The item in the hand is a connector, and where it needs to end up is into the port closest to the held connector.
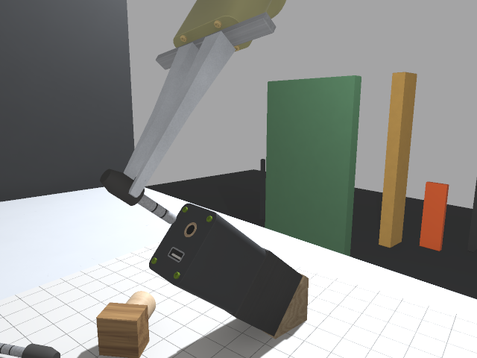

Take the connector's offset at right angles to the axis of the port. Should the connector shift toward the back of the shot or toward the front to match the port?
Toward the front
